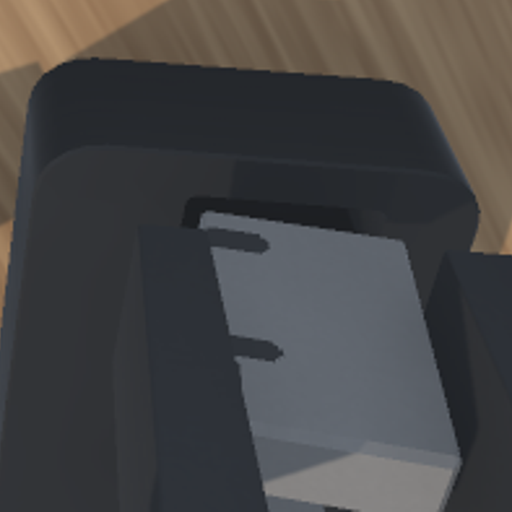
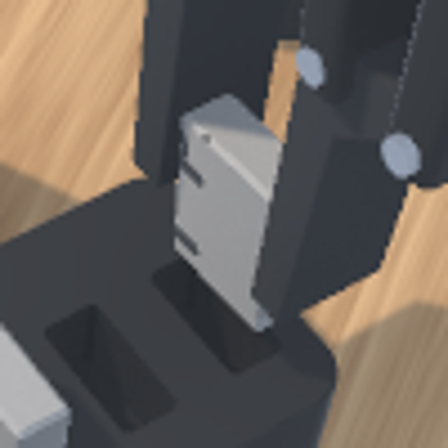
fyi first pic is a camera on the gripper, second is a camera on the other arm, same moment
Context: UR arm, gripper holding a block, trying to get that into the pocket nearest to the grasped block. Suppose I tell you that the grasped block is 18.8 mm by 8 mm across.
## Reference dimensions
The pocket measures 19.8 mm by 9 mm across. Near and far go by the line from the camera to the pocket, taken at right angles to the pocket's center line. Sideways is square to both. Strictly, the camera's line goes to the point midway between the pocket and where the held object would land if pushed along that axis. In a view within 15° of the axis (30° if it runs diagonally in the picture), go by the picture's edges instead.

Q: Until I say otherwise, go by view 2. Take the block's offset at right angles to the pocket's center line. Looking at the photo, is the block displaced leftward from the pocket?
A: No
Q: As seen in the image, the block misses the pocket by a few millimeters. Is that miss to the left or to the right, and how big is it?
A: To the right, 2 mm
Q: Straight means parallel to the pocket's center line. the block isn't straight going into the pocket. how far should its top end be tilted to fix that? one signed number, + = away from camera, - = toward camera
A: -4°
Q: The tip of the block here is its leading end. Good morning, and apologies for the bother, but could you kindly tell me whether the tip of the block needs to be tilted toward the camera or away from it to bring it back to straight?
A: Away
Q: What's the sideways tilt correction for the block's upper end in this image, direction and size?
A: Right, 4°
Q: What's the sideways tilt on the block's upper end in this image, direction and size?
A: Left, 4°
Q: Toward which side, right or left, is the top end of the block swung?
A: left
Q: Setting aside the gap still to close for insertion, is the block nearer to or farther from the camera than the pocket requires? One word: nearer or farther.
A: farther
